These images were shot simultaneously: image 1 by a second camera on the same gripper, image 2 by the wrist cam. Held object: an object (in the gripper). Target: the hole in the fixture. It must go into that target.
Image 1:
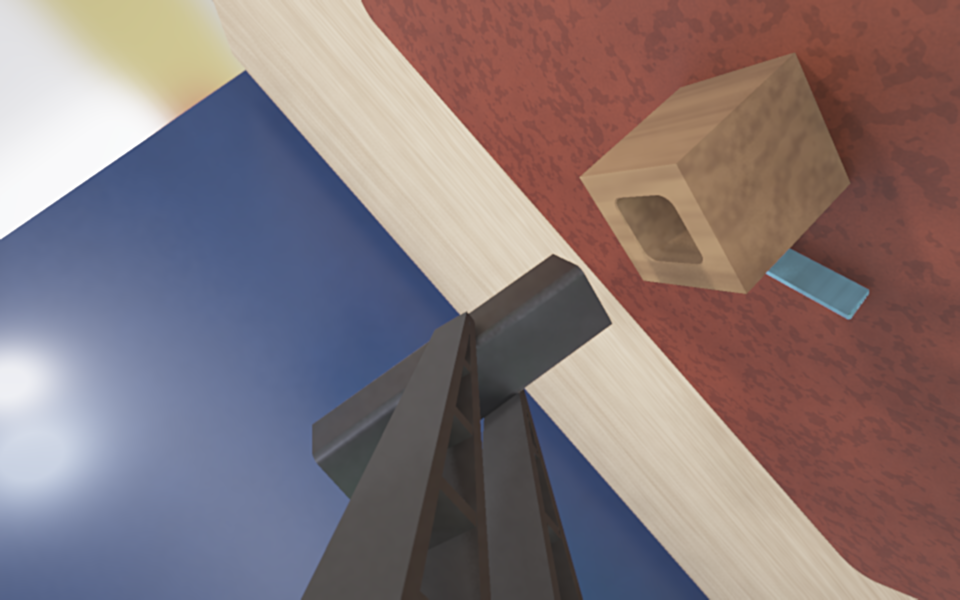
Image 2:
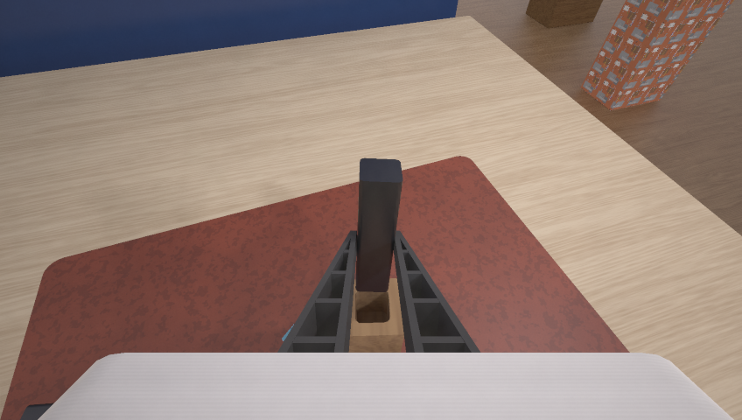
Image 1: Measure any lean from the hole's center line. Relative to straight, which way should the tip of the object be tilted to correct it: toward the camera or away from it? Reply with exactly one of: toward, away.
away

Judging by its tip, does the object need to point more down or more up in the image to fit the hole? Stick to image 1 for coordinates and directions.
up

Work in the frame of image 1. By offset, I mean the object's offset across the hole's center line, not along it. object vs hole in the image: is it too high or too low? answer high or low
high

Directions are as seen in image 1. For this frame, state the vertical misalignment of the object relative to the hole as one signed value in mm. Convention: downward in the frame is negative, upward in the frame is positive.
+2.6 mm

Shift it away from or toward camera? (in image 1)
Toward

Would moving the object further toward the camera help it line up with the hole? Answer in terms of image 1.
Yes
